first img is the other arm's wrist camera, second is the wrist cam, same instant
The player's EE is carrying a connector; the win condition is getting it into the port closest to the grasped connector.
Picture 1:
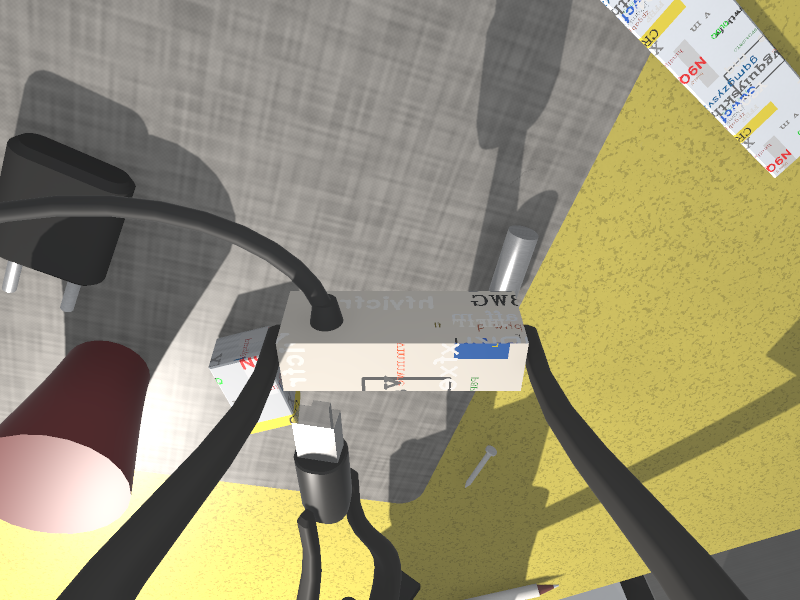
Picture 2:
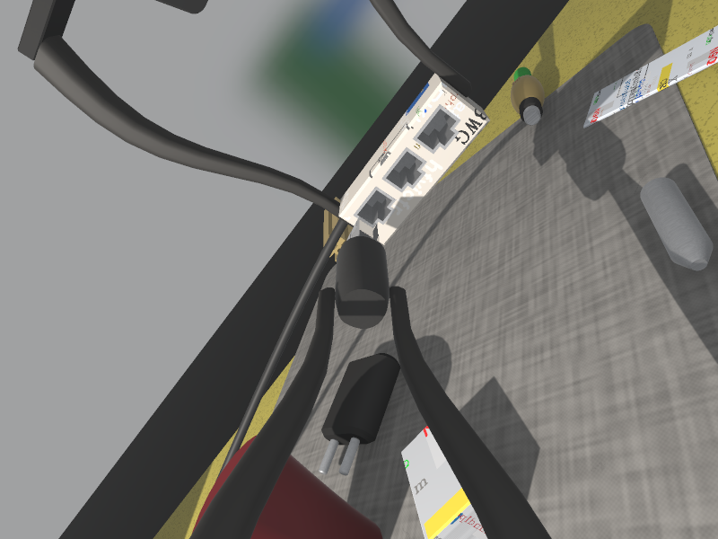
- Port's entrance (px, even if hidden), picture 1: (331, 370)
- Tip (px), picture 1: (316, 415)
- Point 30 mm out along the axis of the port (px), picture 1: (339, 447)
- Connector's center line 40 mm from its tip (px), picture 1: (328, 501)
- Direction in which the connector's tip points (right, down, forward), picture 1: [0.00, -0.79, -0.61]
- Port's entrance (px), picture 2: (374, 207)
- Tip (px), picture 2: (360, 233)
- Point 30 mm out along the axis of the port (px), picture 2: (375, 249)
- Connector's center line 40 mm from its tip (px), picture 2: (362, 305)
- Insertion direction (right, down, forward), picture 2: [0.01, -0.54, 0.84]
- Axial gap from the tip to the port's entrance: 1.43 cm
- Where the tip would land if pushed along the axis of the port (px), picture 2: (361, 214)
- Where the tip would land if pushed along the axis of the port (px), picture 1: (311, 376)
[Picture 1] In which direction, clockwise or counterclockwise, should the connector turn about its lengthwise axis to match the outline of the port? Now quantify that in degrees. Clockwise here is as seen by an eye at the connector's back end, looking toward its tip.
Clockwise, 10°
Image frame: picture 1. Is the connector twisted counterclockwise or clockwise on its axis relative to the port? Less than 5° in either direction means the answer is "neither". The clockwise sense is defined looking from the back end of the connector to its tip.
Counterclockwise
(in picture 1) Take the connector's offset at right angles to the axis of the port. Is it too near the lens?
Yes
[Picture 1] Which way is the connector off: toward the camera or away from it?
Toward the camera, 1.3 mm.
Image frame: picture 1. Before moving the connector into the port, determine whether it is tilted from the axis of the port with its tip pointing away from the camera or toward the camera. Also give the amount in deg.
Toward, 2°
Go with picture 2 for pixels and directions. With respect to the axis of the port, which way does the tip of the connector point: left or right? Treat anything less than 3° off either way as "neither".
neither
